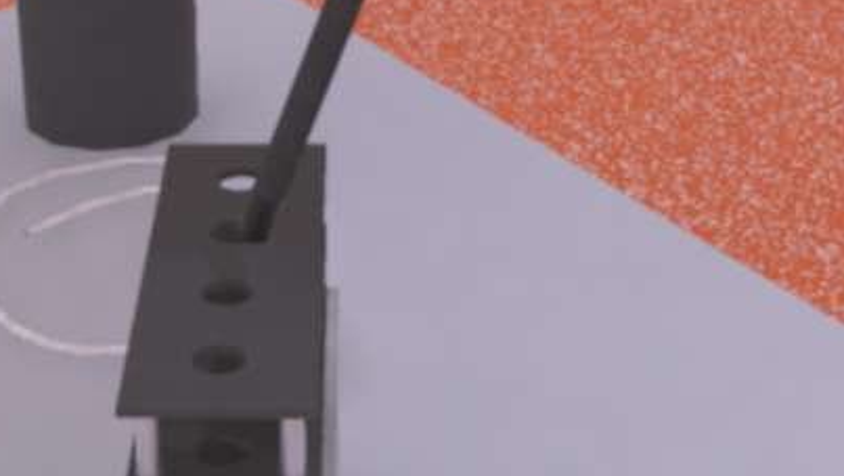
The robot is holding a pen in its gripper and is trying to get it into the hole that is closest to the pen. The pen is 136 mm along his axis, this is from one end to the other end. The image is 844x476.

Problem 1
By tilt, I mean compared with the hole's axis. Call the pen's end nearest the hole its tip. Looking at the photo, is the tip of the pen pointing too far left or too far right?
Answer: It's pointing too far left.
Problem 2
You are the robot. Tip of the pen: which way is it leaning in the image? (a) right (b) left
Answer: b
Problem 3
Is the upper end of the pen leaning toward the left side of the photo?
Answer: No
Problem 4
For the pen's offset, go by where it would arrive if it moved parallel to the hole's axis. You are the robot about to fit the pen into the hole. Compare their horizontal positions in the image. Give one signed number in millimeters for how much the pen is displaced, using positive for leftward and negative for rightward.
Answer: -5.8 mm
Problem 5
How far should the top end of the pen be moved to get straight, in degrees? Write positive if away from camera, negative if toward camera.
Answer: +10°
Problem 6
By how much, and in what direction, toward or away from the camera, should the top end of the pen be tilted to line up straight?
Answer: 10° away from the camera
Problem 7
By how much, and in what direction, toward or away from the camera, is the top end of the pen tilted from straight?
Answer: 10° toward the camera
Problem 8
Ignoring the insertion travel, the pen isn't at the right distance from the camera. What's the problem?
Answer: It's too far from the camera.
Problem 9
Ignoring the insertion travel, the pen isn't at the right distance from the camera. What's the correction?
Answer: Bring it closer to the camera.
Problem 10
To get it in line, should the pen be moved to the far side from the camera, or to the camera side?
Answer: To the camera side, 4.5 mm.
